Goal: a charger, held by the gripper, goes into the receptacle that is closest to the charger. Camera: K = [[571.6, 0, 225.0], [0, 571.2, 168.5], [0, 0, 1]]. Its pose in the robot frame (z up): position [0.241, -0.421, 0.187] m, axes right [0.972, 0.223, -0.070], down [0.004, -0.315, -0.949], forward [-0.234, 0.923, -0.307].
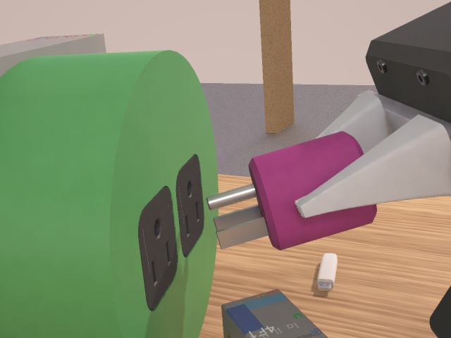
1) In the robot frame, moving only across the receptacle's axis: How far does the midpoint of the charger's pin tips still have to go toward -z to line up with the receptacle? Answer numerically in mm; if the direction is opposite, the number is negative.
-3.2
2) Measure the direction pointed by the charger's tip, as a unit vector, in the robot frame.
[-0.93, -0.32, -0.20]
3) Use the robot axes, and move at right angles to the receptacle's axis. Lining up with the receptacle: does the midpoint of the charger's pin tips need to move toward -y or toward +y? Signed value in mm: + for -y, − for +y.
-5.4
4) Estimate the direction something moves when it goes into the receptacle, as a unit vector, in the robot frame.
[-1.00, 0.00, 0.00]
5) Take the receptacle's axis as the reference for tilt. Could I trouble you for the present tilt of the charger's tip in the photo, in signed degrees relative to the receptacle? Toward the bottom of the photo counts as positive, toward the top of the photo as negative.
+18°
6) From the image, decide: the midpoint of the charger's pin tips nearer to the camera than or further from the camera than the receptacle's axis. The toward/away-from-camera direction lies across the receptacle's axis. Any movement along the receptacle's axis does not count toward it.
Nearer
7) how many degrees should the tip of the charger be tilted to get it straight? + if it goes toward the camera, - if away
-13°
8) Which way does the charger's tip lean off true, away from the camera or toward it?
Toward
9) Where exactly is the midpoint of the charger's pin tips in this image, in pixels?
(212, 219)
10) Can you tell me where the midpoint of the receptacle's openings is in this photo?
(191, 204)
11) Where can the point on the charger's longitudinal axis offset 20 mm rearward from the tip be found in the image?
(269, 202)
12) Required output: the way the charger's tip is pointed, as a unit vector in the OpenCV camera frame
[-0.96, 0.28, -0.01]
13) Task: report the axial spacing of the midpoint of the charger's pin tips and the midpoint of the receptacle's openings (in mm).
8.8 mm
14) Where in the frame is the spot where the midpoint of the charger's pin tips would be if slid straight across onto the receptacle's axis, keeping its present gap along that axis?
(215, 205)
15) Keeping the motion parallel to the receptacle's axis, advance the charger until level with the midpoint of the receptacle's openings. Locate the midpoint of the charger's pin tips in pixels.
(187, 219)
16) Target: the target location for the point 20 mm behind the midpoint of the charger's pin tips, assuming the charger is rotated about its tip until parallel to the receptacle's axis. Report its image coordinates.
(271, 221)
